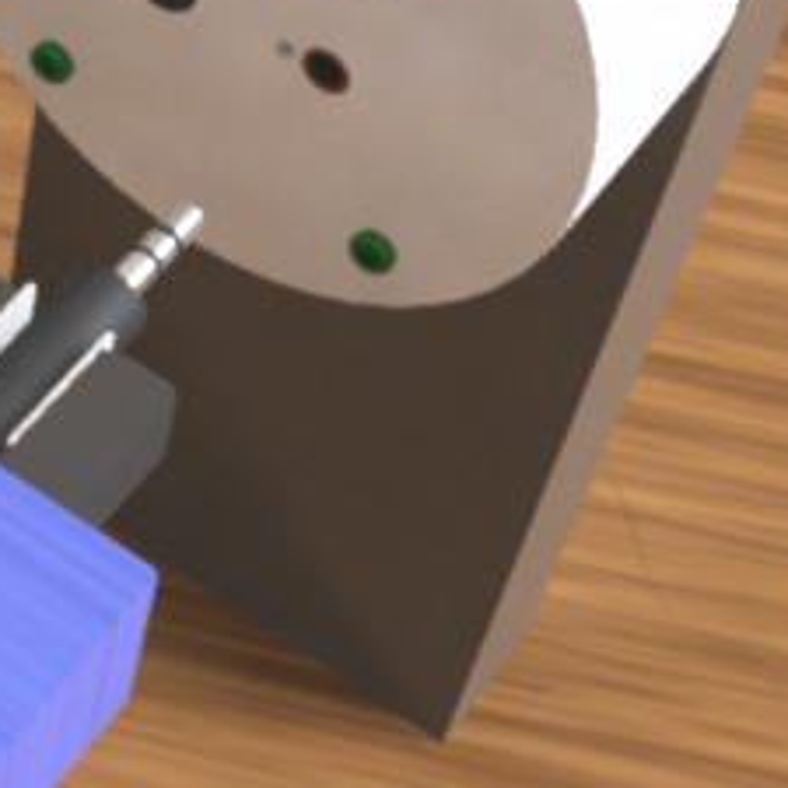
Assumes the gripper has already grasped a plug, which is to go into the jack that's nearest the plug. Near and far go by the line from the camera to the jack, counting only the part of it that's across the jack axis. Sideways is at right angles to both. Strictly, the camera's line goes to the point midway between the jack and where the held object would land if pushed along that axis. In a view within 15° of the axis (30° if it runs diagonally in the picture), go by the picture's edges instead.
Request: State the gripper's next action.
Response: It's lined up and straight, so guide it straight in.

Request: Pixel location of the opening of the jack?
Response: (325, 71)

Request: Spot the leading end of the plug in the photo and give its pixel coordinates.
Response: (191, 213)

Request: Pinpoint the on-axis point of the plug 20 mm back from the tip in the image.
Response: (74, 336)

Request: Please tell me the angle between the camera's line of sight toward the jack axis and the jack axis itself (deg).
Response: 50

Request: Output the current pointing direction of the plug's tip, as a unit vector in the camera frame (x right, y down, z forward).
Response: [0.62, -0.59, 0.52]

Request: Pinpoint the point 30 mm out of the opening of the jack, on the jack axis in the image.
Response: (162, 243)

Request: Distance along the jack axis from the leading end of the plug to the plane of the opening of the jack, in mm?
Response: 25 mm

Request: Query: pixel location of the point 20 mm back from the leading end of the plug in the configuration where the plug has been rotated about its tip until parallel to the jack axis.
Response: (74, 336)

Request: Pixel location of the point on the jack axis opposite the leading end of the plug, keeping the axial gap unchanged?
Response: (191, 212)

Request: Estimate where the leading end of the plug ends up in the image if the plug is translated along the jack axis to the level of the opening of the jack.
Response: (325, 71)
